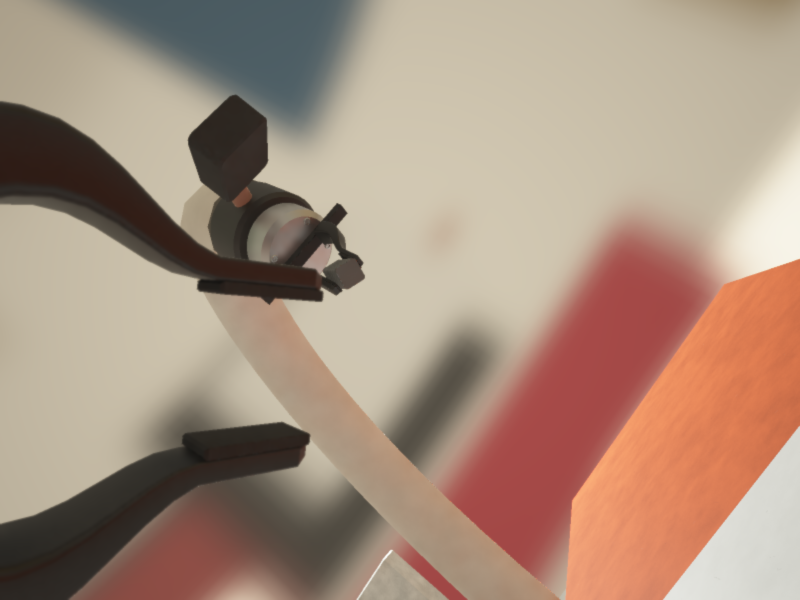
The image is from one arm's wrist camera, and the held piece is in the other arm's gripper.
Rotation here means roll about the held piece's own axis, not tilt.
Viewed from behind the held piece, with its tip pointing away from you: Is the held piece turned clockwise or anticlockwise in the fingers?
anticlockwise
